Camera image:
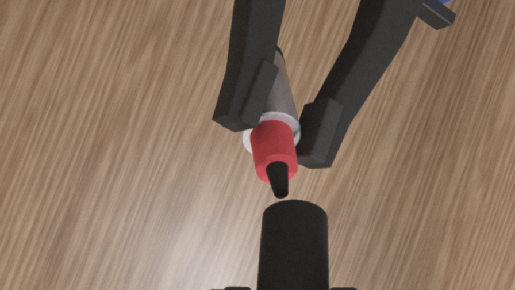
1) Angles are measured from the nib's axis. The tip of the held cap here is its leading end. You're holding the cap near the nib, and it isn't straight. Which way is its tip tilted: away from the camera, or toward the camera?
toward
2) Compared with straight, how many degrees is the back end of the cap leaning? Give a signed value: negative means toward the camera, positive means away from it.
+6°
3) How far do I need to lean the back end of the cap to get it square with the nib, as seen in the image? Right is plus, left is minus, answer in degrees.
11°
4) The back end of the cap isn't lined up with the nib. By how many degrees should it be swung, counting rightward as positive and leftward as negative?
+11°
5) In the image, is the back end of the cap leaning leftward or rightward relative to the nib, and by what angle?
Leftward, 11°
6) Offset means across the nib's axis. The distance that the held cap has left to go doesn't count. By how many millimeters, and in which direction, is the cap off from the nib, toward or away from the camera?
0.9 mm toward the camera
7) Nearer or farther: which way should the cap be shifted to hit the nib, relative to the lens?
Farther
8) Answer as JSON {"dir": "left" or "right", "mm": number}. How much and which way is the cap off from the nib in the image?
{"dir": "right", "mm": 2.7}
